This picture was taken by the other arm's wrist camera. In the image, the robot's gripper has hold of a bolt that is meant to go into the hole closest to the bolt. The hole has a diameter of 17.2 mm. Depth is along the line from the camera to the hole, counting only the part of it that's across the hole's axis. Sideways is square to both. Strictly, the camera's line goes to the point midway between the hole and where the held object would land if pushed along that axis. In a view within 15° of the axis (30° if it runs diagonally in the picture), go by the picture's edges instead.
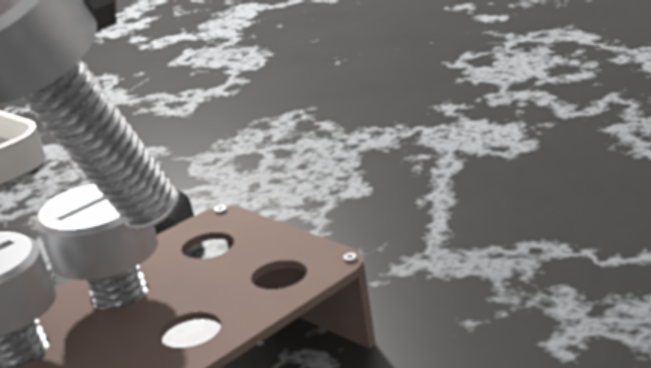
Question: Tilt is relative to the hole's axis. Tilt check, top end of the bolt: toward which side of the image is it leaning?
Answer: Left

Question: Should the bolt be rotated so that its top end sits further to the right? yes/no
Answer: yes

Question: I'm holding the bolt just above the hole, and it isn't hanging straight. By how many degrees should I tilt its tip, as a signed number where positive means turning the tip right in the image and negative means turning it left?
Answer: -17.8°

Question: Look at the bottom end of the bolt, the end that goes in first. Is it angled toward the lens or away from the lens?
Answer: away

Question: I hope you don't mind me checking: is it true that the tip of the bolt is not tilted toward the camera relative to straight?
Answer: Yes

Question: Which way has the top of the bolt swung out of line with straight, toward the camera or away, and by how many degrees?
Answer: Toward the camera, 11.1°

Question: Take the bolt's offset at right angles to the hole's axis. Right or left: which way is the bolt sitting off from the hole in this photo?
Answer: left
